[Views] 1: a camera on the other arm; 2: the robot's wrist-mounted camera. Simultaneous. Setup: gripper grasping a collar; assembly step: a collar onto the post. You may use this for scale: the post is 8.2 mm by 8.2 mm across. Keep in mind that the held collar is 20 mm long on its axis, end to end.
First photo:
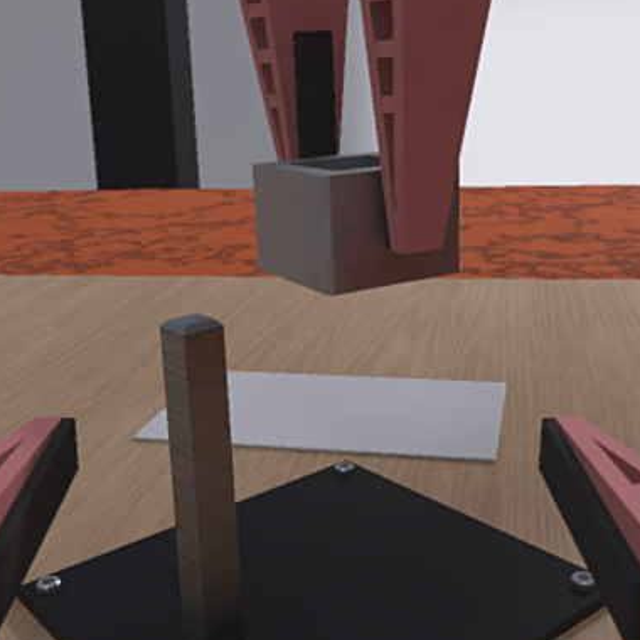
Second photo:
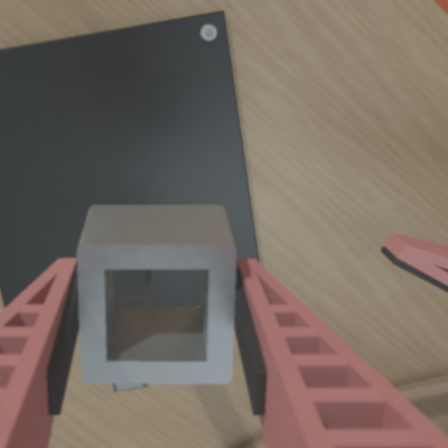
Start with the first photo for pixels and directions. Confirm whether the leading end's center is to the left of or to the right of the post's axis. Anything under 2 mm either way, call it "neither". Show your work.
Leading end at [356, 270], post at [191, 319]
Gap along the axis ≈ 5.5 mm
Pushed straight on, it lands at [357, 299]
Its miss has a component of 167.2 px right
Scale that way ≈ 5.53 px/mm
Offset = 167.2 / 5.53 = 30.2 mm
Final answer: right
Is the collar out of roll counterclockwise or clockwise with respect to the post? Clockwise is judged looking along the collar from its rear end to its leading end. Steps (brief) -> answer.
Across its leading end, its midline runs from [289, 282] to [418, 260]
Matched to the post, that would run from [297, 284] to [410, 258]
So it's rolled about 10° clockwise
Final answer: clockwise
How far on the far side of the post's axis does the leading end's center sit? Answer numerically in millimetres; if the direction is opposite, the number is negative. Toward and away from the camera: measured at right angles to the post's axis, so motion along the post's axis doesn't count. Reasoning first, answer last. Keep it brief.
The first photo: leading end at [356, 270], post at [191, 319]
The second photo: leading end at [156, 267], post at [127, 377]
Let g be the gap along the axis, d the offset away from the first photo's camera, and s the offset to the right in the first photo
s ≈ 30.2 mm
In the first photo it looks 6.5 mm out along the axis: 0.97 g + 0.26 d - 0.02 s = 6.5
In the second photo it looks 4.4 mm across the axis (right is positive): -0.93 d + 0.37 s = 4.4
Solving: g = 5.4 mm, d = 7.3 mm
Final answer: +7.3
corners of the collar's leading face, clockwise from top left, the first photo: [255, 268], [378, 249], [464, 272], [329, 297]
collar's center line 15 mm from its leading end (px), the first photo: [353, 189]
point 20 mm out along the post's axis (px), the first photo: [183, 207]
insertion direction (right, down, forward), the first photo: [0.04, 0.98, 0.20]
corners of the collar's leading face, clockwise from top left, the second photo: [88, 204], [225, 204], [221, 326], [92, 326]
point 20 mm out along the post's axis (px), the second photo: [123, 438]
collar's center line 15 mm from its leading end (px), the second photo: [156, 302]
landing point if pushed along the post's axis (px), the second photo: [156, 256]
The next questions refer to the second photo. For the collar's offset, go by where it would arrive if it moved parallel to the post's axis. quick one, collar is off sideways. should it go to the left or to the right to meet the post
to the left
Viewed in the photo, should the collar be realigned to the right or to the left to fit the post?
Left
